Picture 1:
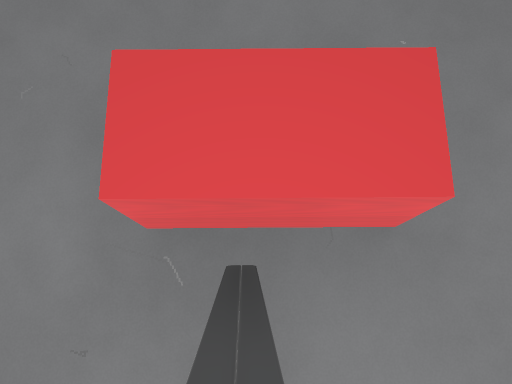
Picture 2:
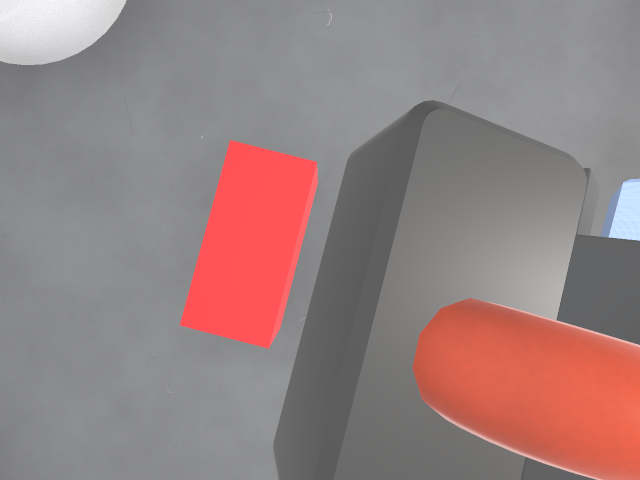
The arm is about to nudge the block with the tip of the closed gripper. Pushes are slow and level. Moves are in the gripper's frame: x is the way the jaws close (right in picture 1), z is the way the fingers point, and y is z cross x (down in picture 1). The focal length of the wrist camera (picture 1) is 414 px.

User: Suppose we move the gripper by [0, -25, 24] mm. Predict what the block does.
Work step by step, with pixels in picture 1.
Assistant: The push goes from [241, 275] to [242, 175].
In picture 1, it goes mostly up.
The center of mass is at [272, 149]. Projected to the push's height, it's at [271, 161].
The push's line passes left of the center of mass.
Pushing up, left of the center of mass, turns it clockwise.
Answer: It slides, and turns clockwise by about 15° (seen from above).

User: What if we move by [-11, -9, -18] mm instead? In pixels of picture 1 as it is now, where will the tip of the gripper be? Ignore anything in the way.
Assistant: [201, 294]

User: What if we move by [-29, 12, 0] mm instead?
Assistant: [158, 302]
